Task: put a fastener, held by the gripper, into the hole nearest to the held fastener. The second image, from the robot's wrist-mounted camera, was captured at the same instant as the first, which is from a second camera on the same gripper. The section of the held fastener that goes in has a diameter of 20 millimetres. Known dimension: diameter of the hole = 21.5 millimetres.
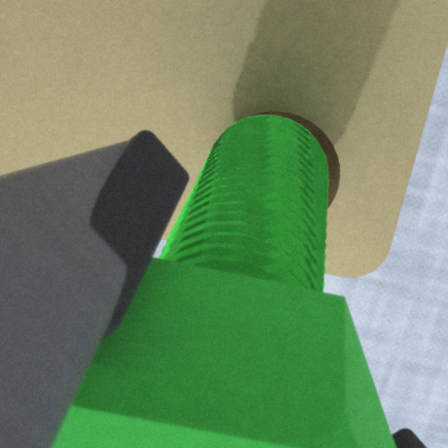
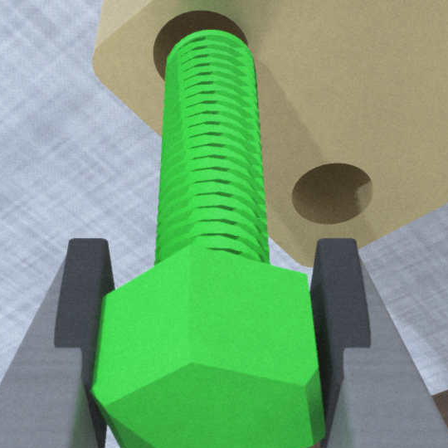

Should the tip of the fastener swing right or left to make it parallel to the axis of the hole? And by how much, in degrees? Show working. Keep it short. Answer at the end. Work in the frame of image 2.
Tip at (211, 68)
50 mm back along its center line: (211, 228)
If it were straight, that would be at (210, 229)
The difference has a component of 1.3 px right
At about 5.7 px/mm, that's 1.3 / 5.7 = 0.2 mm
Its tail end leans asin(0.2 / 50) = 0° that way
So: 0°
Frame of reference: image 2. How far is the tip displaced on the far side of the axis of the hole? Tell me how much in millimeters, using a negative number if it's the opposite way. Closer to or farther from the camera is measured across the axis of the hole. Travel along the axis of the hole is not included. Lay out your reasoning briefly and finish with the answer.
Image 2: tip at (211, 68), hole at (201, 55)
Image 1: tip at (268, 170), hole at (276, 173)
Let g be the gap along the axis, d the offset away from image 2's camera, and s the offset to the right in image 2
s ≈ 2.2 mm
In image 2 it looks 2.7 mm out along the axis: 0.53 g + 0.85 d - 0.01 s = 2.7
In image 1 it looks -0.1 mm out along the axis: 0.33 g - 0.71 d - 0.62 s = -0.1
Solving: g = 4.6 mm, d = 0.3 mm
So: 0.3
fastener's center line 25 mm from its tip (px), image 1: (253, 229)
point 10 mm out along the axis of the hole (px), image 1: (272, 193)
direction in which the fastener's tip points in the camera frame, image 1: [-0.02, -0.36, 0.93]
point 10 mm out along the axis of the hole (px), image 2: (200, 81)
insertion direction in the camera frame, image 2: [0.00, -0.76, 0.65]
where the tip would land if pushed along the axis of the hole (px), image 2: (211, 57)
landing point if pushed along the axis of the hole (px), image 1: (270, 162)
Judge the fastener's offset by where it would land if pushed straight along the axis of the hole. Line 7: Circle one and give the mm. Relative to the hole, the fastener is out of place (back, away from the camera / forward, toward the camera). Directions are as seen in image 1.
Forward, toward the camera, 1.7 mm
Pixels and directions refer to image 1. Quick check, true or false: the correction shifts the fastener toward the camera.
False
